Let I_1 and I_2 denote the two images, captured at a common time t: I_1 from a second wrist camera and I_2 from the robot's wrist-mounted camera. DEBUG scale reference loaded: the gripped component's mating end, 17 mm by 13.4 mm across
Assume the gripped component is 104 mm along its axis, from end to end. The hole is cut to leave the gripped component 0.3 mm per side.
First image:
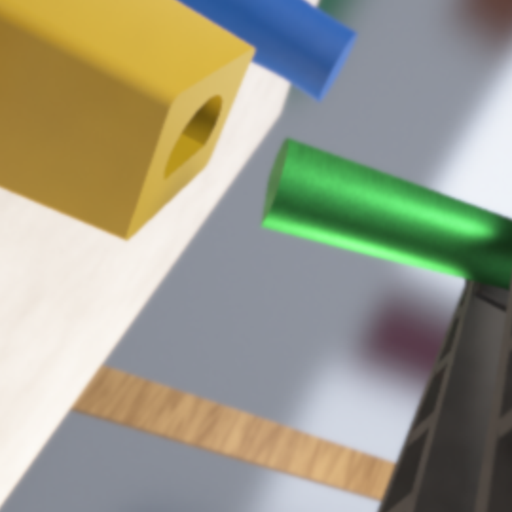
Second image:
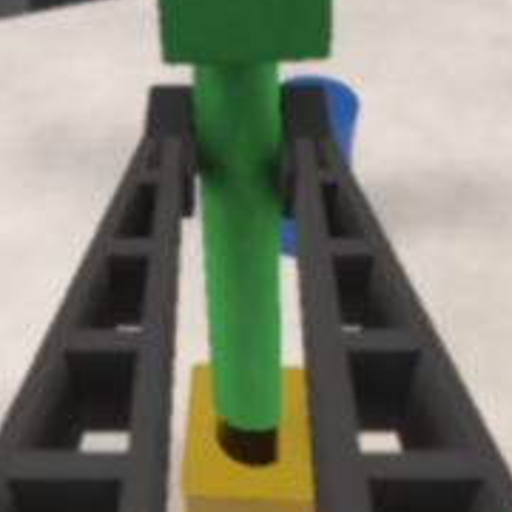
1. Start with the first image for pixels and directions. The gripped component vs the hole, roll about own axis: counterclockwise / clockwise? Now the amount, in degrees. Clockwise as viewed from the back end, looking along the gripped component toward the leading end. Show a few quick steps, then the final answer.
Across its leading end, its midline runs from (261, 207) to (284, 154)
Matched to the hole, that would run from (261, 209) to (285, 153)
So it's rolled about 3° counterclockwise
=> 3° counterclockwise

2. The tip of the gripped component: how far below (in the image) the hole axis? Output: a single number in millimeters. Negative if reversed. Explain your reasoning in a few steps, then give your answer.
Leading end at (272, 182), hole at (194, 139)
Gap along the axis ≈ 14.0 mm
Pushed straight in, it lands at (191, 140)
Its miss has a component of 2.2 px toward the bottom of the picture
Scale that way ≈ 5.88 px/mm
Offset = 2.2 / 5.88 = 0.4 mm
=> 0.4

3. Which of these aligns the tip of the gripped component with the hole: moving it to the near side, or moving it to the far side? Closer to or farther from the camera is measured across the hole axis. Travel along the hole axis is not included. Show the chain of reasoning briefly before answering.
The first image: leading end at (272, 182), hole at (194, 139)
The second image: leading end at (254, 396), hole at (255, 426)
Let g be the gap along the axis, d the offset away from the first image's camera, and s the offset downward in the first image
s ≈ 0.4 mm
In the first image it looks 13.4 mm out along the axis: 0.98 g + 0.22 d = 13.4
In the second image it looks 5.4 mm out along the axis: 0.48 g + 0.73 d - 0.49 s = 5.4
Solving: g = 14.0 mm, d = -1.6 mm
=> Far side

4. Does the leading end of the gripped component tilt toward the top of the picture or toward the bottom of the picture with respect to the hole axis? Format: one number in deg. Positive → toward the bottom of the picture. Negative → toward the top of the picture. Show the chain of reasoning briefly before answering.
Leading end at (272, 182)
50 mm back along its center line: (497, 251)
If it were straight, that would be at (499, 298)
The difference has a component of 42.9 px toward the top of the picture
At about 4.4 px/mm, that's 42.9 / 4.4 = 9.7 mm
Its back end leans asin(9.7 / 50) = 11° that way, so its leading end points toward the bottom of the picture
=> 11

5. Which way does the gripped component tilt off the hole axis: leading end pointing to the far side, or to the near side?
Near side

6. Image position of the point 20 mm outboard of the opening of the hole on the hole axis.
(305, 196)

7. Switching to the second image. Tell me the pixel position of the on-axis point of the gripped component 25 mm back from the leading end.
(251, 291)

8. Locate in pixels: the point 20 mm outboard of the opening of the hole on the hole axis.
(258, 373)

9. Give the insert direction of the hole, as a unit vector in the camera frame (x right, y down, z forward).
[0.00, 0.76, 0.65]

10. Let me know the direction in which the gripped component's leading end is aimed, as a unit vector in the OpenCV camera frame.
[0.04, 0.91, 0.42]

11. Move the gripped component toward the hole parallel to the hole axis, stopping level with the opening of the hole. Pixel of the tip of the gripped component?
(253, 432)
